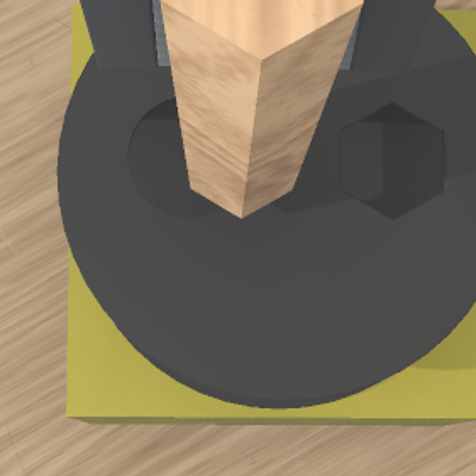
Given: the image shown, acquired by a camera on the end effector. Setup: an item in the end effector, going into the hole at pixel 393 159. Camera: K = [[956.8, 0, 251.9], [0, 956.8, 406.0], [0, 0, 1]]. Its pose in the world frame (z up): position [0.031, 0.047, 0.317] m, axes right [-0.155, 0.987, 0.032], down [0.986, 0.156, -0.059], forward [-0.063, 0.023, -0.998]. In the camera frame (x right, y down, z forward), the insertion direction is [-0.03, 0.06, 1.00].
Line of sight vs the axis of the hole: 20°
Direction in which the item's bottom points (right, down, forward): [-0.03, -0.03, 1.00]
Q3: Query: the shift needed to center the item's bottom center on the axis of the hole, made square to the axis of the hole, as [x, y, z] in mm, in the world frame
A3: [-9.1, 36.6, 0.0]
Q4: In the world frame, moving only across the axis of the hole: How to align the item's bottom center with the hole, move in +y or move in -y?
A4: +y
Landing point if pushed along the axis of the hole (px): (240, 171)
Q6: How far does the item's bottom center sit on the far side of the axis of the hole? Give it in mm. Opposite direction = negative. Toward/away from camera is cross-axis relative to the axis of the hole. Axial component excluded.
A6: -15
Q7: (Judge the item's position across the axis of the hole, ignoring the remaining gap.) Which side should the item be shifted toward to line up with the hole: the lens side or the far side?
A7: the far side
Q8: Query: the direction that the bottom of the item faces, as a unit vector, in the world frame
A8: [-0.09, -0.01, -1.00]
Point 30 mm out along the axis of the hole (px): (418, 115)
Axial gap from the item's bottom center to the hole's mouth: 9 mm
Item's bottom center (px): (241, 159)
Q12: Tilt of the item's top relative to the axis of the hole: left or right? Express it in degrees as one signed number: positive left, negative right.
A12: -2
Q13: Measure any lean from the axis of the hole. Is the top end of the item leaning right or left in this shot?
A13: Right.
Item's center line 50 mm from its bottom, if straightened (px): (247, 73)
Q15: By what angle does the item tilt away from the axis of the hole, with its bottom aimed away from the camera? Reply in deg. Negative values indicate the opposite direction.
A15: +5
